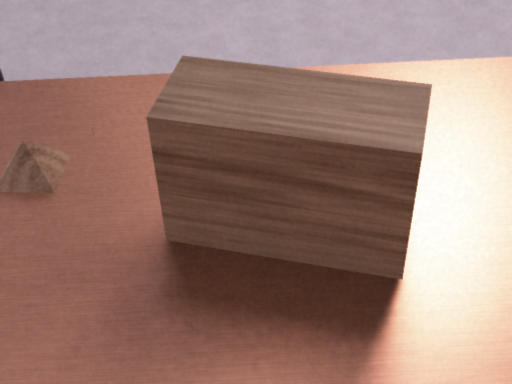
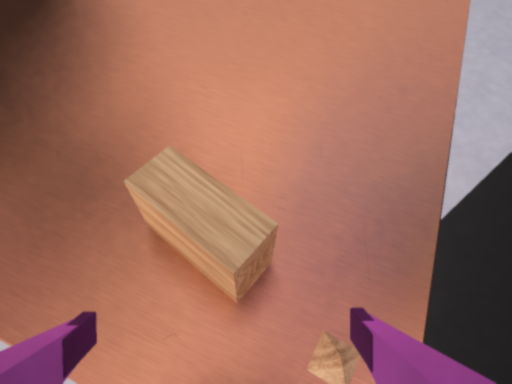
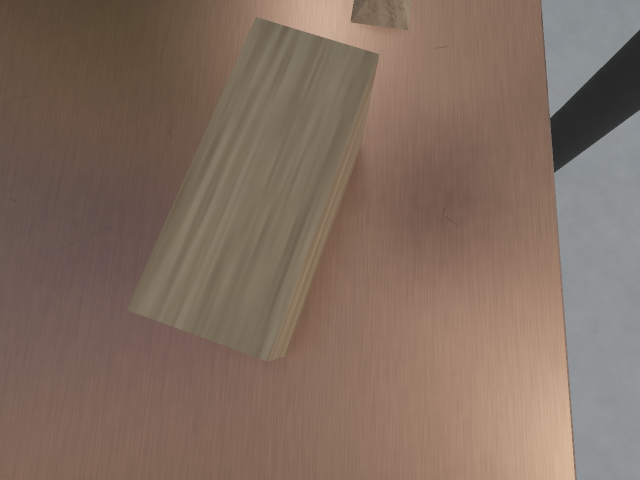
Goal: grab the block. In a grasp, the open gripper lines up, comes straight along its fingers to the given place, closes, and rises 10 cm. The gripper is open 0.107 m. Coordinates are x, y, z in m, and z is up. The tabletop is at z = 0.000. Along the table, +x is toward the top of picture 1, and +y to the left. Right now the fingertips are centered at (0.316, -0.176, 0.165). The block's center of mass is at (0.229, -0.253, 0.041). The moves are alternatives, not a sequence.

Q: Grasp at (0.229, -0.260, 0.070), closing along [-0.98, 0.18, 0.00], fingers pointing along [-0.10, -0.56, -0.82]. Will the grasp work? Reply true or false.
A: true

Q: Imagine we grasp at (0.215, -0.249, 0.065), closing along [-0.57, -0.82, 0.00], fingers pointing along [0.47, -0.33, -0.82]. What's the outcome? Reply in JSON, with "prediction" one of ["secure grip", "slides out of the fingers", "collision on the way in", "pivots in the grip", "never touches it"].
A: {"prediction": "collision on the way in"}

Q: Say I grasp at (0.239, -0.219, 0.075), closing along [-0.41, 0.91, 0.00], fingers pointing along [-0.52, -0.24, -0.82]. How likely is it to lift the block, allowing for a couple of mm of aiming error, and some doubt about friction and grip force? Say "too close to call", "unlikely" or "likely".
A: too close to call

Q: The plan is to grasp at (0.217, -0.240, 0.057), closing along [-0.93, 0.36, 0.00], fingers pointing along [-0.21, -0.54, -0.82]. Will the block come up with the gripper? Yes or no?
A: Yes

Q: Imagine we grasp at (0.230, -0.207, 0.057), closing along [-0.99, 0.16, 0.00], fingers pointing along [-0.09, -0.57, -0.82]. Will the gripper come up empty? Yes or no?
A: No

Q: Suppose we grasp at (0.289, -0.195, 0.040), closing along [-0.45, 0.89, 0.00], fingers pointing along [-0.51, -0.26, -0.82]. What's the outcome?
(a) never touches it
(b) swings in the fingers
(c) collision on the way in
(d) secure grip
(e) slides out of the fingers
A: a
